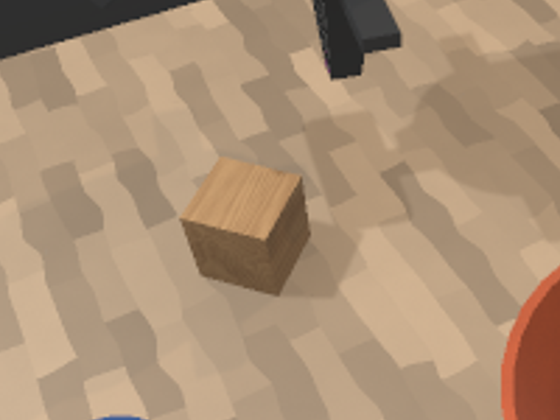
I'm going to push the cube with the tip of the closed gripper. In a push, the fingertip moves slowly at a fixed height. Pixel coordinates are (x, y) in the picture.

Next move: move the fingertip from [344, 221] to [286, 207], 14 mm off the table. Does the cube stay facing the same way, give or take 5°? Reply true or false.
false
